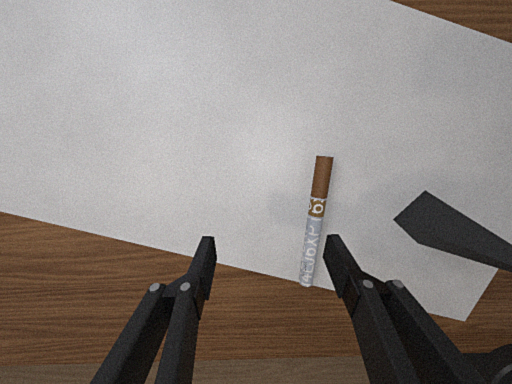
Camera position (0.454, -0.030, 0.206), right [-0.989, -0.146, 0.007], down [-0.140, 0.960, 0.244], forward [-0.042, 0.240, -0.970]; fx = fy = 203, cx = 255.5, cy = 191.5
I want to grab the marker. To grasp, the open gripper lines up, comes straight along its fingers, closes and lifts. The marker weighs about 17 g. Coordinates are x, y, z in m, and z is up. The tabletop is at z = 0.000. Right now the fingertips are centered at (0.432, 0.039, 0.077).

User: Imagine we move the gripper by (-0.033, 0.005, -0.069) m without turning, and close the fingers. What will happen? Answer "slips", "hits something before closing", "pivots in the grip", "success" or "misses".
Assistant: success

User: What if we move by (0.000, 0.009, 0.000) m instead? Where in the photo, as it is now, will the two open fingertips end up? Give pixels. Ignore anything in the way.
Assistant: (214, 259) and (321, 257)

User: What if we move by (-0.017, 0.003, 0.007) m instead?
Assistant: (238, 259) and (350, 257)

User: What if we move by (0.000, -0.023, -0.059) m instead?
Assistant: (229, 194) and (309, 193)

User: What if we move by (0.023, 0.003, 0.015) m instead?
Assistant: (174, 259) and (295, 257)

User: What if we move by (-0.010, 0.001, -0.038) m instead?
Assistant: (234, 228) and (320, 226)

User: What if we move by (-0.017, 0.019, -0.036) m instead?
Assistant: (240, 248) and (324, 247)

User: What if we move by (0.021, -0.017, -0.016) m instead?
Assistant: (193, 212) and (294, 211)

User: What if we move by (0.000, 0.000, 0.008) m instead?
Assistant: (213, 253) and (328, 252)
